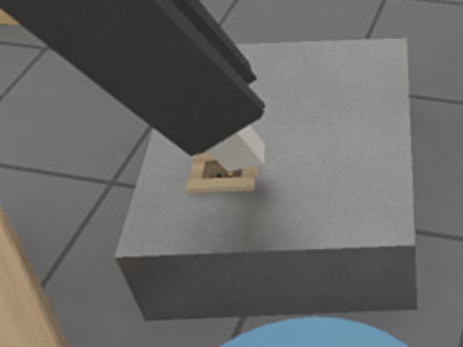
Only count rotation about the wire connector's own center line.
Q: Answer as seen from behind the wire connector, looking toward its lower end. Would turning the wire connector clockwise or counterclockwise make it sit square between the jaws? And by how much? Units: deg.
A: 17.6° counterclockwise

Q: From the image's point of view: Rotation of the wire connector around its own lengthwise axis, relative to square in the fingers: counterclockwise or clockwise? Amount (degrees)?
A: 17.6° clockwise
